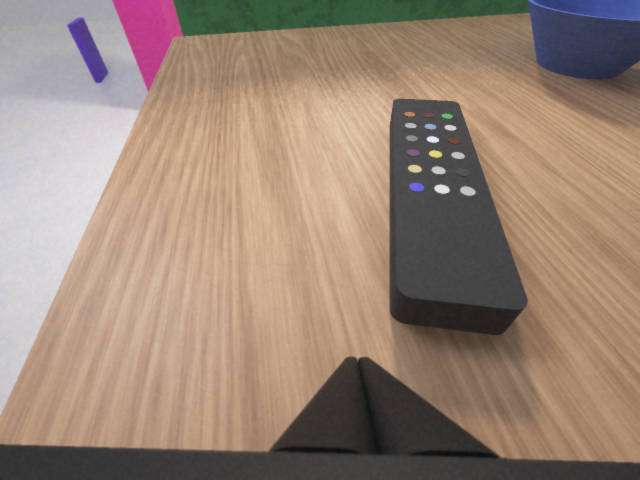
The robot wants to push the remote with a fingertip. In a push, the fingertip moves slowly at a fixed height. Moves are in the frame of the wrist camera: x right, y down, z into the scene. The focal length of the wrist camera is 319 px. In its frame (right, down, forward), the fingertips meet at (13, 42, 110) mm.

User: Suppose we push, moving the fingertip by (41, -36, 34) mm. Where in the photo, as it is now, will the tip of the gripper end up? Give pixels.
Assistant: (439, 253)

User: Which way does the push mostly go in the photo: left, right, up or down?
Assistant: up

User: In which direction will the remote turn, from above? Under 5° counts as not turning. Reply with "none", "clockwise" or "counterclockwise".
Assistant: counterclockwise

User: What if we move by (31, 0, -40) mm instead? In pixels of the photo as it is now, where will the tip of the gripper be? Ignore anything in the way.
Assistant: (521, 435)
